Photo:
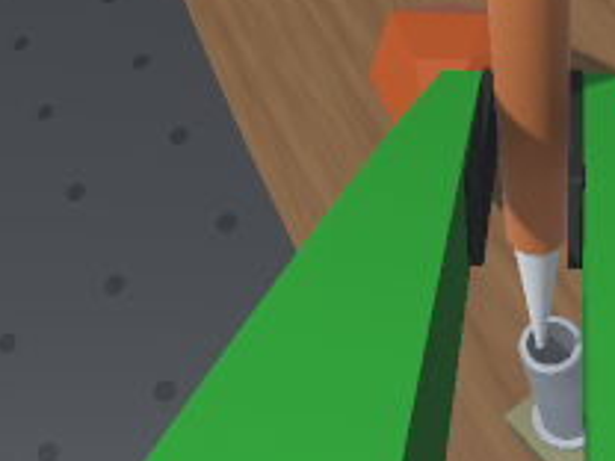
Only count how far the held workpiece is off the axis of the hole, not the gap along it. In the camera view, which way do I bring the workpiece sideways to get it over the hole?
To the right
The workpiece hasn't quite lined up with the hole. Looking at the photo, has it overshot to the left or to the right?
It has overshot to the left.
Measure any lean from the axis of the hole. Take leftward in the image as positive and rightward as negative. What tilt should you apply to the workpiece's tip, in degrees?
-4°
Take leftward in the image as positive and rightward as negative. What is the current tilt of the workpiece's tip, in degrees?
4°
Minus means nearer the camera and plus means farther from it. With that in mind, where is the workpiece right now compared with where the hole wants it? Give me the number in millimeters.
-3.6 mm
